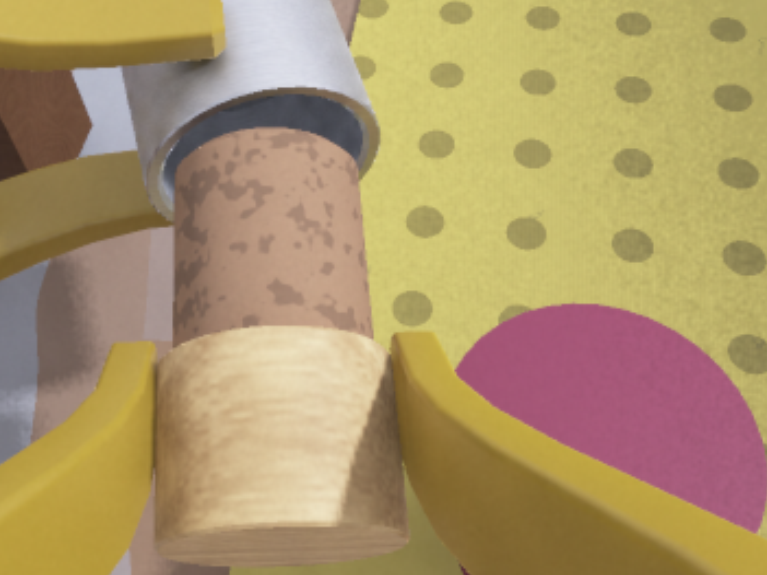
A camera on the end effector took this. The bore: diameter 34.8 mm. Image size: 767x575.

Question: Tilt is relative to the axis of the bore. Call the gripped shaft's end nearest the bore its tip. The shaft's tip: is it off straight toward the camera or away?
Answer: Toward, by 5.9°.
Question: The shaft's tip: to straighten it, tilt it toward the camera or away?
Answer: Away, by 5.9°.
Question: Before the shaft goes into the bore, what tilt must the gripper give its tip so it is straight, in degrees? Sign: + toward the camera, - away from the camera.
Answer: -5.9°
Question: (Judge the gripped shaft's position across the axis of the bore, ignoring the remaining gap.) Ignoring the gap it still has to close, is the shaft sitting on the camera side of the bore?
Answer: Yes
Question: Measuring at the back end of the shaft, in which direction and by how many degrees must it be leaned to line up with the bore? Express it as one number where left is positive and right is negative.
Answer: -12.4°
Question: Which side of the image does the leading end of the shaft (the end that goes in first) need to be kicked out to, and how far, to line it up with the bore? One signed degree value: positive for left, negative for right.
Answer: 12.4°
